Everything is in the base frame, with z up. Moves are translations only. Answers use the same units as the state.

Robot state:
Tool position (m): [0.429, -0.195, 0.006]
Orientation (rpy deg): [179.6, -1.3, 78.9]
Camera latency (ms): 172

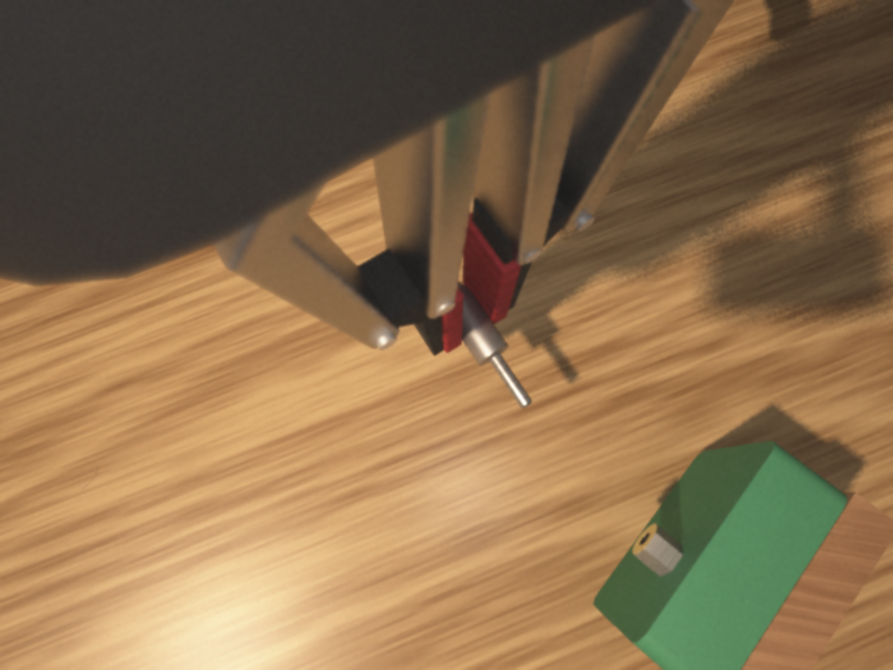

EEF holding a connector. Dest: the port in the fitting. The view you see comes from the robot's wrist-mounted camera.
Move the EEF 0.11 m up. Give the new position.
[0.429, -0.195, 0.116]
